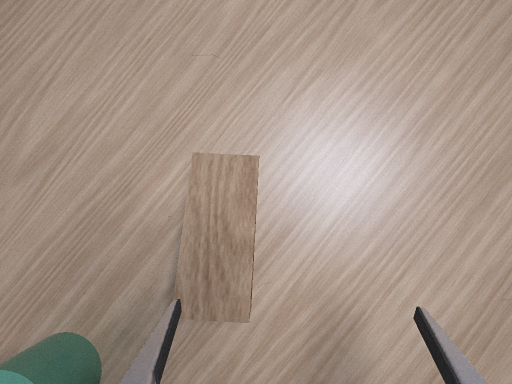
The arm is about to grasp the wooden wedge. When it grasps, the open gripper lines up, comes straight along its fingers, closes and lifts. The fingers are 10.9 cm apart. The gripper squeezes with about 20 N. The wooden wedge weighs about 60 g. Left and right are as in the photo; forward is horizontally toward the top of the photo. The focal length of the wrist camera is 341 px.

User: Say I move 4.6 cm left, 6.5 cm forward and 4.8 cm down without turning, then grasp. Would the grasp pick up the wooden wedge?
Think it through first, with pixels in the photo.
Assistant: Open fingertips: (128, 178) and (303, 182)
Their height above the table: 3.7 cm
Way in: clear.
Between the pads: nothing. They close 3.2 cm to the side of it.
Answer: No

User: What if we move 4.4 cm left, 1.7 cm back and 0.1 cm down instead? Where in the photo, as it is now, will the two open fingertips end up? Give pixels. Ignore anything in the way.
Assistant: (89, 339) and (319, 347)

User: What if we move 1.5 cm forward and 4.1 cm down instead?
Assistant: (198, 260) and (383, 265)

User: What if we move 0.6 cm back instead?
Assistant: (181, 317) and (414, 324)

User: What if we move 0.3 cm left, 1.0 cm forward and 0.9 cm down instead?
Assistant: (180, 279) and (400, 285)

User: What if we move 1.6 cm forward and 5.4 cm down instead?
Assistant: (202, 256) and (375, 261)

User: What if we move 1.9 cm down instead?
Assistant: (190, 295) and (398, 301)

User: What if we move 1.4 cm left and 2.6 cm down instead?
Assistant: (166, 292) and (366, 298)

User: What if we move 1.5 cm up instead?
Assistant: (173, 313) and (429, 321)
